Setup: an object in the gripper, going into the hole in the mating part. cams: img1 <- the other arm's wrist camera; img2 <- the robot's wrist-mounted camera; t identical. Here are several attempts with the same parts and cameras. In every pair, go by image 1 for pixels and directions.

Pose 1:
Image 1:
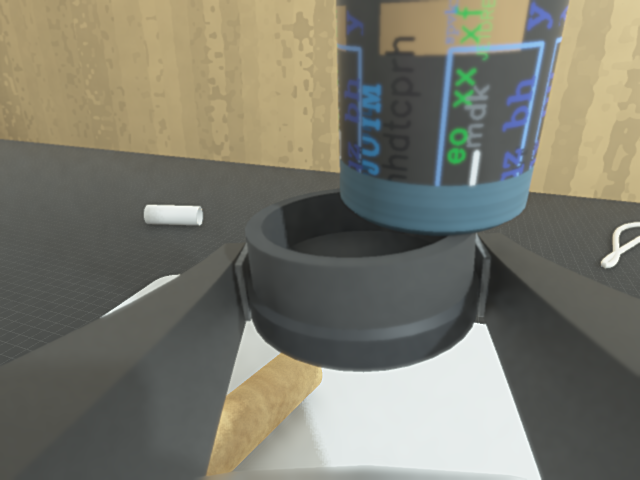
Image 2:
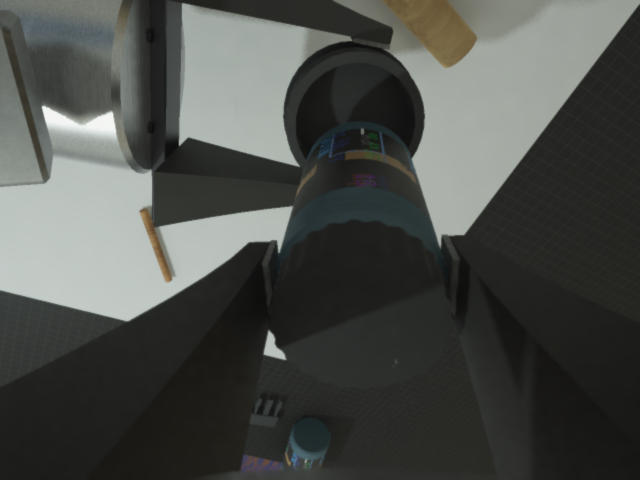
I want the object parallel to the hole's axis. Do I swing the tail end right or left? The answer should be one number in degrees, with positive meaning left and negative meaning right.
3
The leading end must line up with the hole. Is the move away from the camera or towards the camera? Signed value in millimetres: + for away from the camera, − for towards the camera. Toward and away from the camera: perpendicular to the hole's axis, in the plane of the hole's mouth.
-6.7
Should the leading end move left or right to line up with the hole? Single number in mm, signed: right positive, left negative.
-17.0
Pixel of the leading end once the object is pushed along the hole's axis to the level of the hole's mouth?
(428, 207)

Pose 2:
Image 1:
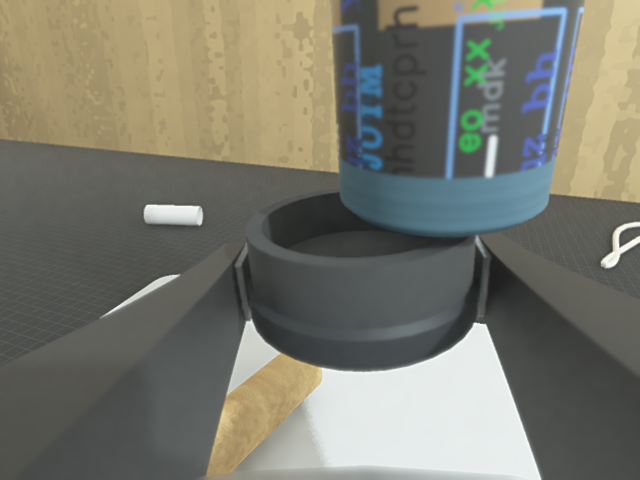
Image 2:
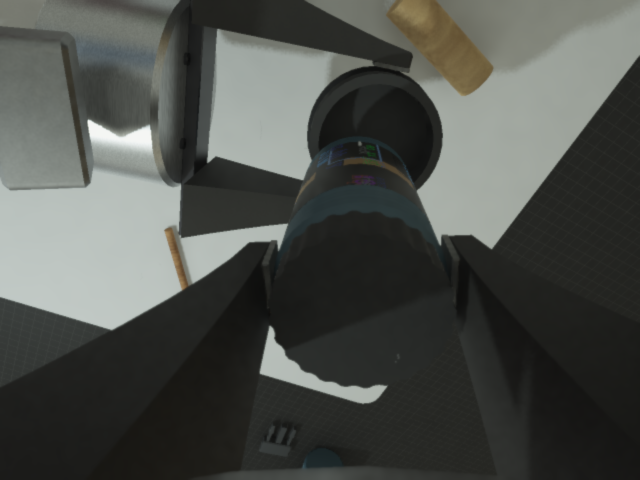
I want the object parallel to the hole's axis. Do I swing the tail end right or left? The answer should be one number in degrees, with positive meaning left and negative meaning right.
1
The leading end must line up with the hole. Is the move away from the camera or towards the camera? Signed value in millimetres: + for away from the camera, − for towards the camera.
2.7
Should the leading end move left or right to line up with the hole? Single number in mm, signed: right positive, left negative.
-18.2
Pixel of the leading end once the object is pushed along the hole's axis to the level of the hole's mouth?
(436, 220)

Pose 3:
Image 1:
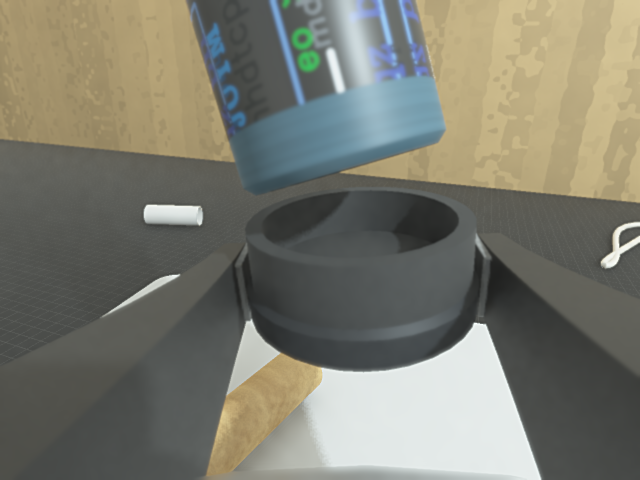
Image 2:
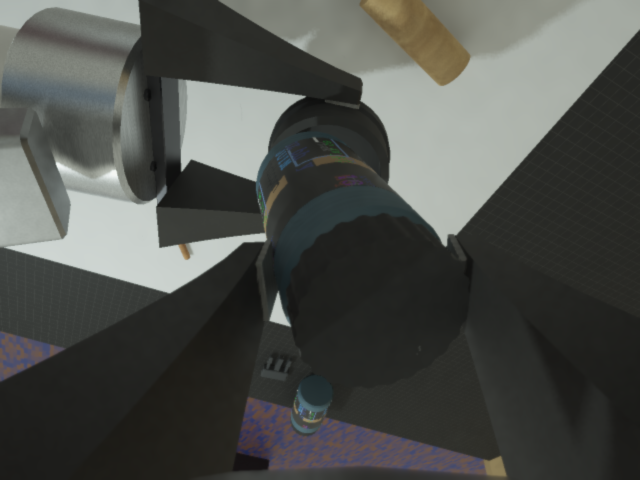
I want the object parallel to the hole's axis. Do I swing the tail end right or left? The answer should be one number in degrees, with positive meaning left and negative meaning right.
-13
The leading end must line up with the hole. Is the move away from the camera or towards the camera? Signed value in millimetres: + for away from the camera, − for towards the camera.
7.4
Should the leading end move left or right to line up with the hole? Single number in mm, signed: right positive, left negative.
2.4
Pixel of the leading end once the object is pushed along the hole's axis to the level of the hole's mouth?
(347, 228)

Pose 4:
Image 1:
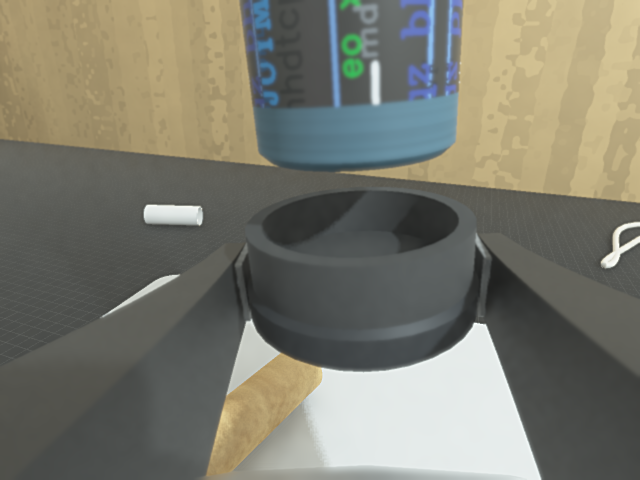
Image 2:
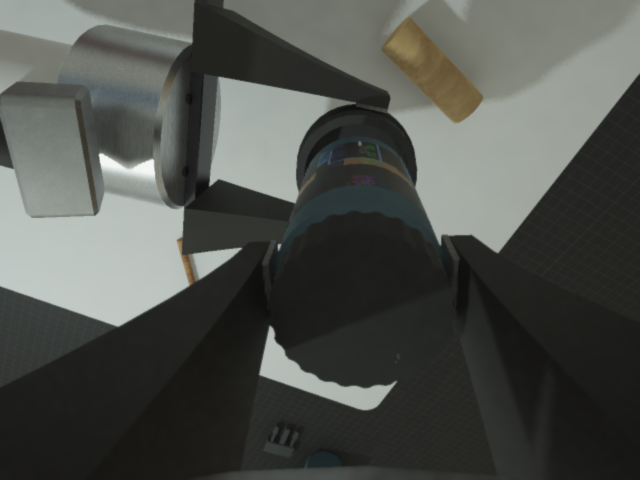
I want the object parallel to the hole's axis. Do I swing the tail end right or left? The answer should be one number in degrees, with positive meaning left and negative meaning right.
0
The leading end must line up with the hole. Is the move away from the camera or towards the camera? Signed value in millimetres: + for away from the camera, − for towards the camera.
0.0
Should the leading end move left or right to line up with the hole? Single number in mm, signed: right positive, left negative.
0.0
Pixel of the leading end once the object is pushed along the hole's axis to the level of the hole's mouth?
(357, 217)
